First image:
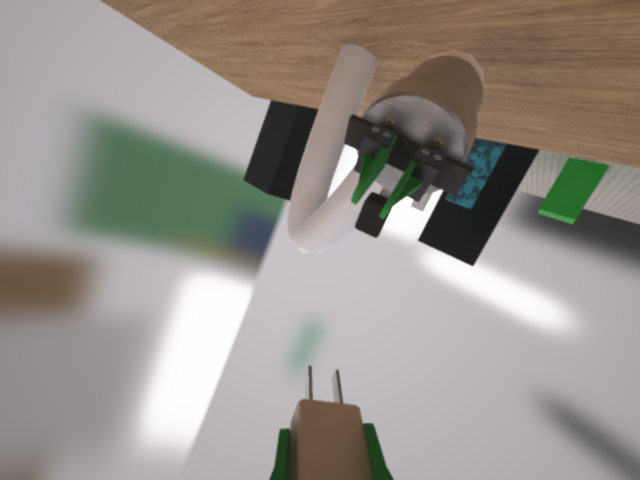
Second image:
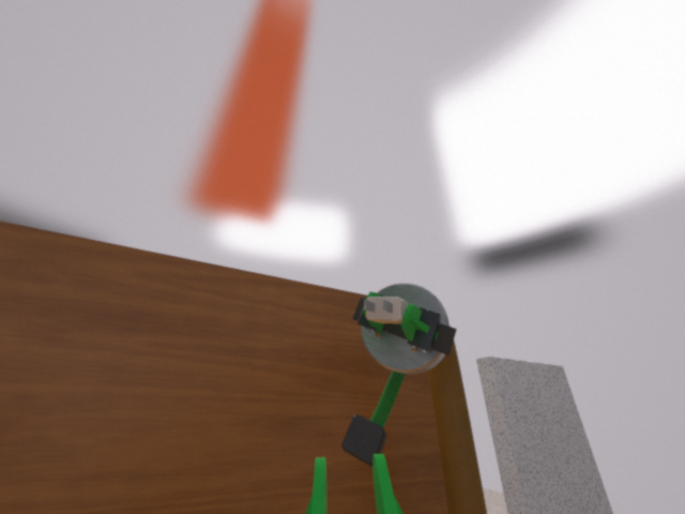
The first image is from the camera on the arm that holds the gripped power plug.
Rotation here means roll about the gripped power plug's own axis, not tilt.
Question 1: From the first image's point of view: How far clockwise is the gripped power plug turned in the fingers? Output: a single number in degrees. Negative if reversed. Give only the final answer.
+17
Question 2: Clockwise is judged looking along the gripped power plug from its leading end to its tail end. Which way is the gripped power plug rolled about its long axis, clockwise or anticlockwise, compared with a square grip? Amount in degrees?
Anticlockwise, 17°
